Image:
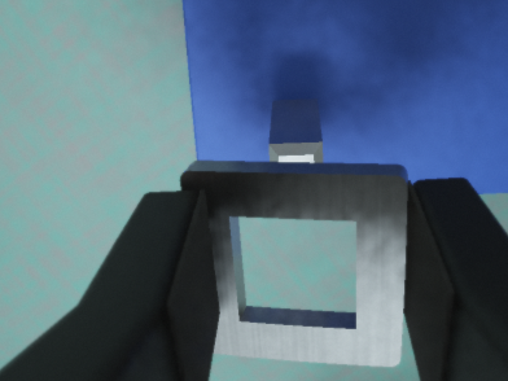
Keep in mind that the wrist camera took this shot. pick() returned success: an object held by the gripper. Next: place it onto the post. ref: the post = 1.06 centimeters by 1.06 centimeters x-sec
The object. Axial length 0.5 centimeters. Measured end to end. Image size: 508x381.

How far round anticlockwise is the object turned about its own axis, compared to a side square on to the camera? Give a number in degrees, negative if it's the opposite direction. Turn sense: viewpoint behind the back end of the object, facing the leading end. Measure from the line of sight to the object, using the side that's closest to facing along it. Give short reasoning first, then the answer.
Across its leading end, its midline runs from (199, 254) to (405, 264)
Square to the camera, that would run from (201, 224) to (398, 293)
So it's rolled about 19° anticlockwise
Answer: 19

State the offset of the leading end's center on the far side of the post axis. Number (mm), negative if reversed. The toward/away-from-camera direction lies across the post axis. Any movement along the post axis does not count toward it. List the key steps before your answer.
Leading end at (299, 259), post at (296, 171)
Gap along the axis ≈ 26.7 mm
Pushed straight on, it lands at (298, 189)
Its miss has a component of 18.2 px further from the camera
Scale that way ≈ 4.61 px/mm
Offset = 18.2 / 4.61 = 3.9 mm
Answer: 3.9

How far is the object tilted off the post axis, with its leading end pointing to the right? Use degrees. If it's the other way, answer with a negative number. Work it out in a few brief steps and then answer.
Leading end at (299, 259)
10 mm back along its center line: (288, 292)
If it were straight, that would be at (300, 294)
The difference has a component of 12.2 px to the left
At about 6.74 px/mm, that's 12.2 / 6.74 = 1.8 mm
Its back end leans asin(1.8 / 10) = 10° that way, so its leading end points to the right
Answer: 10
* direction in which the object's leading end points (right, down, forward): [0.21, -0.34, 0.92]
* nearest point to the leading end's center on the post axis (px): (297, 238)
